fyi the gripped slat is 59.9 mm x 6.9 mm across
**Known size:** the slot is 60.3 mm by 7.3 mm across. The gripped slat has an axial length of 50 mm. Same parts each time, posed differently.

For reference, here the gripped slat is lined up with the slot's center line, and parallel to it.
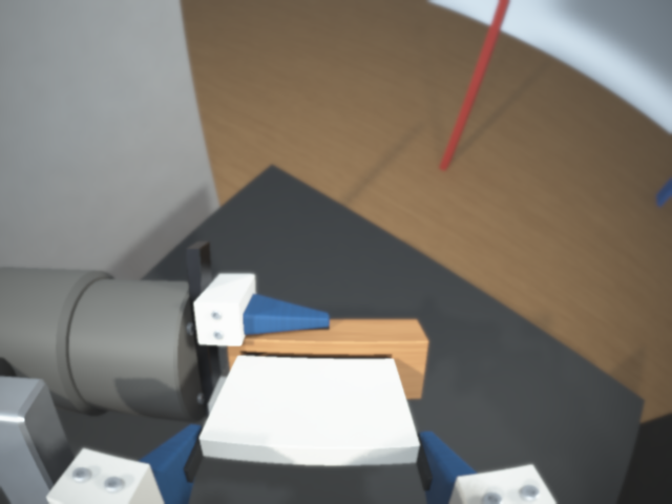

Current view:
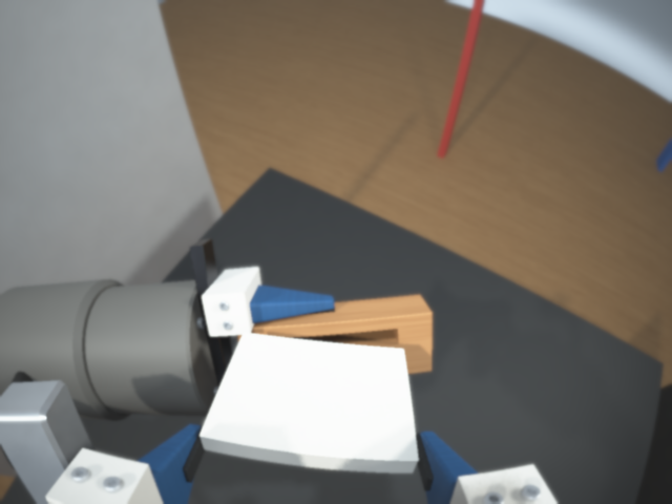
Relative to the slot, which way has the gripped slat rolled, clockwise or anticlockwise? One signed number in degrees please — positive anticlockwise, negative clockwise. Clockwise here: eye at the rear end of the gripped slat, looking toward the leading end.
-9.7

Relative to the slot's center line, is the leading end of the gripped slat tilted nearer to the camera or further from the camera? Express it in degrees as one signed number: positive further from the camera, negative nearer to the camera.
-11.7

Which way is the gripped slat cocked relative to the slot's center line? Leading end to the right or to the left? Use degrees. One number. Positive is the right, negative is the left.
3.2

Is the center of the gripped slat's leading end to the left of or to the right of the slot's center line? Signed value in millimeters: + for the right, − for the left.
-1

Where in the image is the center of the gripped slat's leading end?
[322, 348]

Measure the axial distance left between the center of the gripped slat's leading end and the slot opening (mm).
12

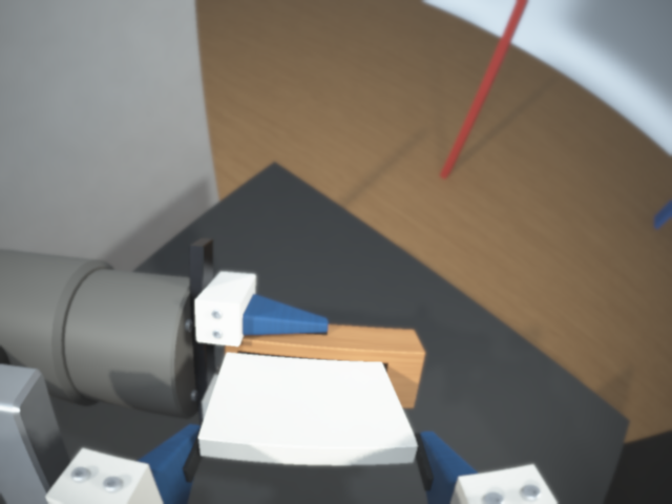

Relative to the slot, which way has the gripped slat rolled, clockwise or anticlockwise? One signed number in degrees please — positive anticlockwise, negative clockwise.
-1.3

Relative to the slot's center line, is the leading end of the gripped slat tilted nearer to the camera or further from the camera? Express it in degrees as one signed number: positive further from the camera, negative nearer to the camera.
0.7

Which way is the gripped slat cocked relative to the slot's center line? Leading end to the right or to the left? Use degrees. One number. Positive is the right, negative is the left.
-5.3

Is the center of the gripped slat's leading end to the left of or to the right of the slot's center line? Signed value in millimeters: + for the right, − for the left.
-3

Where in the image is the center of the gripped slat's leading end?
[304, 366]

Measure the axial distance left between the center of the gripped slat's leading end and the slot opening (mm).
4

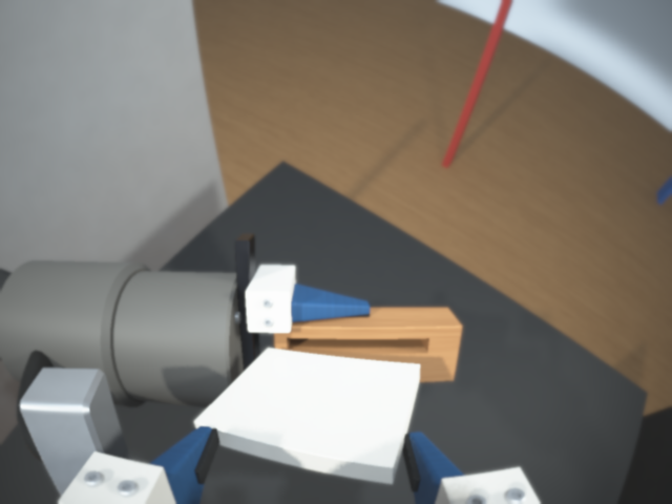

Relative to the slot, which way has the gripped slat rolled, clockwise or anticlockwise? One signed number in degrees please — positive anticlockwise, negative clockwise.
4.6

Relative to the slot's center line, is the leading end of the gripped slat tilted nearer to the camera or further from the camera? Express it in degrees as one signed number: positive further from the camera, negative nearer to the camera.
-0.7

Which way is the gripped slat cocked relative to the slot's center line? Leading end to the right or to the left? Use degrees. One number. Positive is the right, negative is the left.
19.1

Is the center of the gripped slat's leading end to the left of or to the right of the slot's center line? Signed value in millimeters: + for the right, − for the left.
-8

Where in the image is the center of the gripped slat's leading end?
[339, 364]

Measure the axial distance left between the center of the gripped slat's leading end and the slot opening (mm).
16

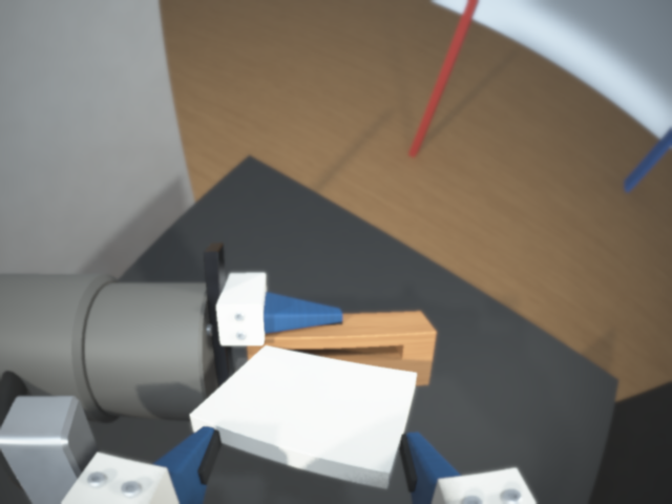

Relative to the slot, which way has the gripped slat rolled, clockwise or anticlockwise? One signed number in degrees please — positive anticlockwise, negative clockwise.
0.0

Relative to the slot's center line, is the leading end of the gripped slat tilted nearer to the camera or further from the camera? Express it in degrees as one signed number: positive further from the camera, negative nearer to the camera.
5.1

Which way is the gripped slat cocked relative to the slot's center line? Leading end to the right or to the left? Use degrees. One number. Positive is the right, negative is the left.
23.4

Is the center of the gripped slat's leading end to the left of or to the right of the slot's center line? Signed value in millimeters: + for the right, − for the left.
1

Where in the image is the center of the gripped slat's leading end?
[336, 367]

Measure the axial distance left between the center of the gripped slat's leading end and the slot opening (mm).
14

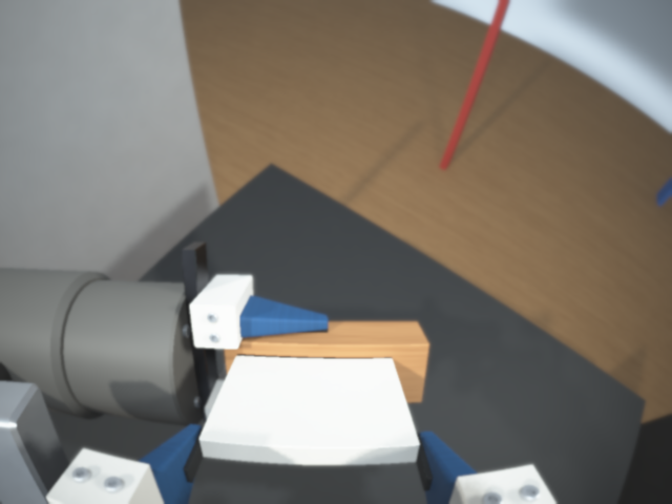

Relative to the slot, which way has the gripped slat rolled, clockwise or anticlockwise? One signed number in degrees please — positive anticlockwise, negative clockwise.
0.0

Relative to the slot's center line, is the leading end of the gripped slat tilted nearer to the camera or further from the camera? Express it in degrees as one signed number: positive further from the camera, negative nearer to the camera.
0.0

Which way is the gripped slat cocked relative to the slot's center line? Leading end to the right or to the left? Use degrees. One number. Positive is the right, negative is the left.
-0.7

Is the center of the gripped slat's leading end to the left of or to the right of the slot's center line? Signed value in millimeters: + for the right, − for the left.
0

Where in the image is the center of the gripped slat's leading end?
[313, 366]

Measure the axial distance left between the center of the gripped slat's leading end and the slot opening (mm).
1

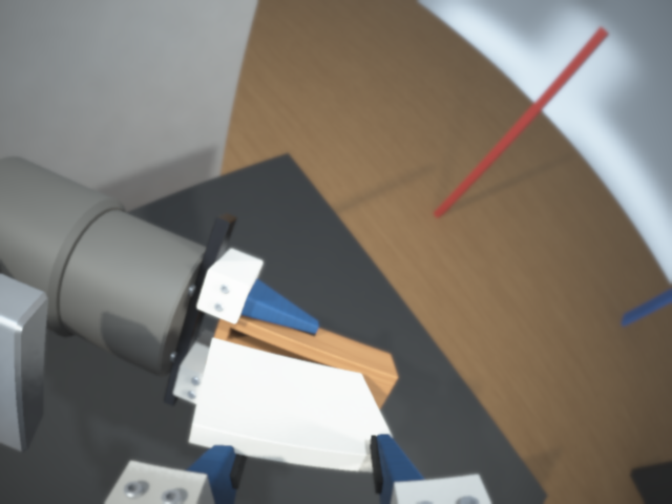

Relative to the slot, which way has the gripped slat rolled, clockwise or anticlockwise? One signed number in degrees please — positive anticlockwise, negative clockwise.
3.0

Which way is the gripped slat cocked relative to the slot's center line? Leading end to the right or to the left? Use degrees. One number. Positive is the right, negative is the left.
-10.2

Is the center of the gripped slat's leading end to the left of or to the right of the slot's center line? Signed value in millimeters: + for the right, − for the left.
-3

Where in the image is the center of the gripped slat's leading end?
[287, 365]

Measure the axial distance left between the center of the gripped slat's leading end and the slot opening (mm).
13

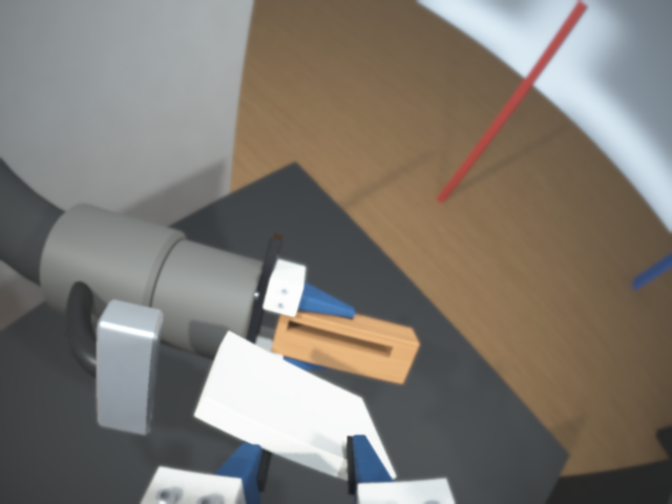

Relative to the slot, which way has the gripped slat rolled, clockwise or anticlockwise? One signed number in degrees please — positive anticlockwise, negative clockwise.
-16.0

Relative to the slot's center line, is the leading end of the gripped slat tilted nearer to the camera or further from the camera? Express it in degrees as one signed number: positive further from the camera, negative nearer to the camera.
5.4

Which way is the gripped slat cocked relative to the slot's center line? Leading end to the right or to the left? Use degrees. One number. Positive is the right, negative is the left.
-7.4

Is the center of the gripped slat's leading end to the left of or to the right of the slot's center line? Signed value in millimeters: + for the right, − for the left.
-21

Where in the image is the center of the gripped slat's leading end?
[293, 374]

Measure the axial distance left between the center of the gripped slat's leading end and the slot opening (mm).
61
